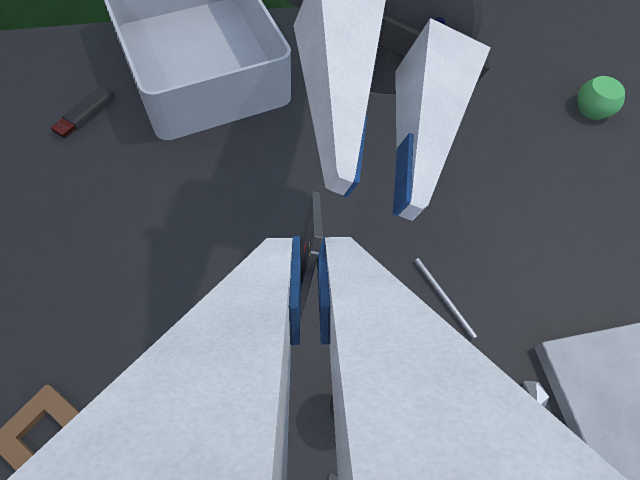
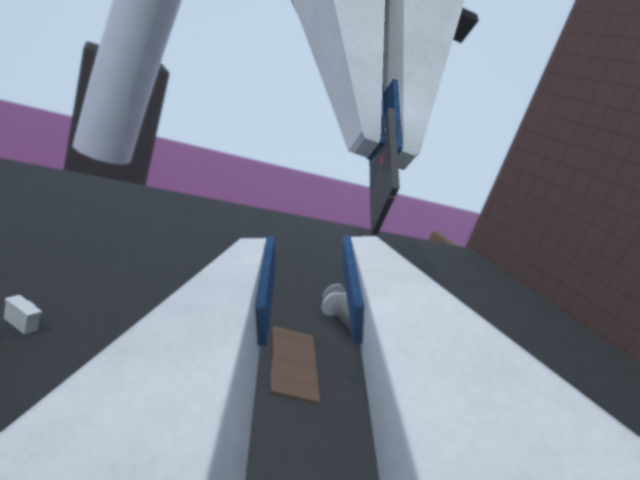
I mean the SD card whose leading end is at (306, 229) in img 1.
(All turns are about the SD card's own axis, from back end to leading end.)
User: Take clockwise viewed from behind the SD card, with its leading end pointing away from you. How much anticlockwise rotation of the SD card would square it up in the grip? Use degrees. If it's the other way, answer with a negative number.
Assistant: 14
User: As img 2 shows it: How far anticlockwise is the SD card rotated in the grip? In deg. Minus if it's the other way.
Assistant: 14
